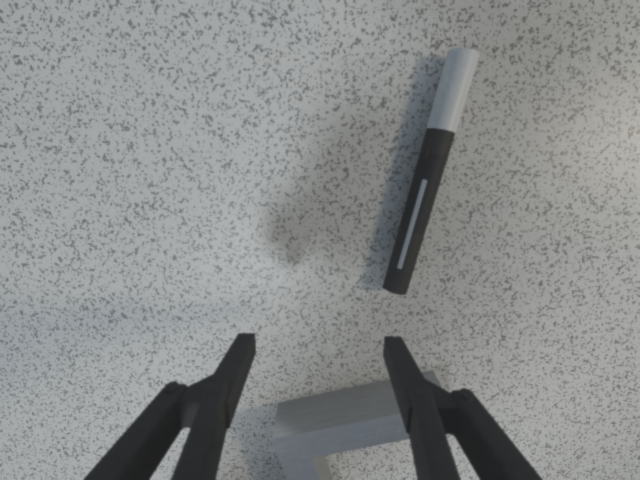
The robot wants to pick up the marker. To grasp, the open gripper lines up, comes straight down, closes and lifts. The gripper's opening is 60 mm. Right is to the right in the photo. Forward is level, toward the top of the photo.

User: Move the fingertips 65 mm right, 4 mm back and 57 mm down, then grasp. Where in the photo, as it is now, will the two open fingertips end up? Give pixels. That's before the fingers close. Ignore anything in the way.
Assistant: [374, 298] and [466, 300]

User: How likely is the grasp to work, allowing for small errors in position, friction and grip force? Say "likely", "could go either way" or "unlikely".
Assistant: unlikely

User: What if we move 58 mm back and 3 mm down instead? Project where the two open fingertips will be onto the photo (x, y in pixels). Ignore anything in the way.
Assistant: [263, 437] and [376, 440]

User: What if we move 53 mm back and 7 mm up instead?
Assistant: [258, 447] and [380, 450]
